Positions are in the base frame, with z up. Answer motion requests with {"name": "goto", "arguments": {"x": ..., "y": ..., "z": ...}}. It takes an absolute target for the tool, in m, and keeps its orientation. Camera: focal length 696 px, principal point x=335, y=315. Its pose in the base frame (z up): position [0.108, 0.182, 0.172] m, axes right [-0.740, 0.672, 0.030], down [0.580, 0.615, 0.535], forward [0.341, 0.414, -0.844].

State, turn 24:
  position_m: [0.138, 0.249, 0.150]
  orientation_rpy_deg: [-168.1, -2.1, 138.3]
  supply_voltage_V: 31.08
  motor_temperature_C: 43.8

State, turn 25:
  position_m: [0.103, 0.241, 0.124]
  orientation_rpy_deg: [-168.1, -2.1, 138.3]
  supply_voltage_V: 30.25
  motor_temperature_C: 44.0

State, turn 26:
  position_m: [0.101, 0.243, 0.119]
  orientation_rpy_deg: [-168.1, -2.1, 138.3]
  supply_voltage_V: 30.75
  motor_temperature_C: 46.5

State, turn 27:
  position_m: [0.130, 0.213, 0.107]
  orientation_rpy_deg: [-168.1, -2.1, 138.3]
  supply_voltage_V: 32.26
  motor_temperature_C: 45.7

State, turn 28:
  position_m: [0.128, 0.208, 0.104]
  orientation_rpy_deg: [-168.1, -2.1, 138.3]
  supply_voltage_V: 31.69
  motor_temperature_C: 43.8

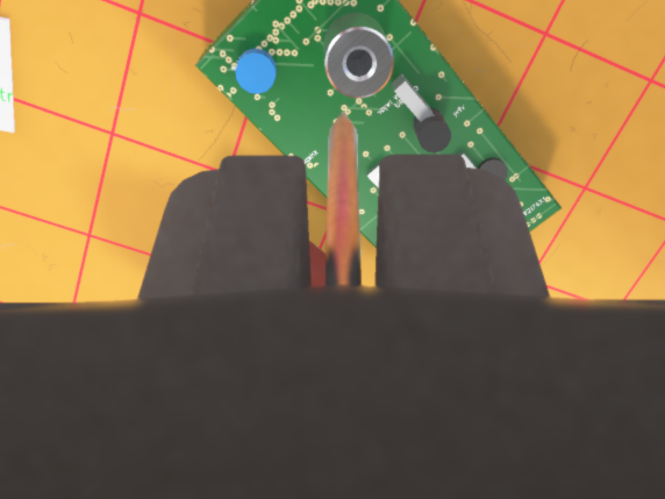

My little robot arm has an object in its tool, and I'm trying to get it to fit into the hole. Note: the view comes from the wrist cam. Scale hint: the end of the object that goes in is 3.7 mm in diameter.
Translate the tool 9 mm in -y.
{"name": "goto", "arguments": {"x": 0.128, "y": 0.199, "z": 0.104}}
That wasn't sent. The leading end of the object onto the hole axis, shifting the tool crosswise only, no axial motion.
{"name": "goto", "arguments": {"x": 0.125, "y": 0.211, "z": 0.104}}
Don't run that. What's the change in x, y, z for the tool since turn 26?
[0.027, -0.035, -0.015]
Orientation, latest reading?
[-168.1, -2.1, 138.3]
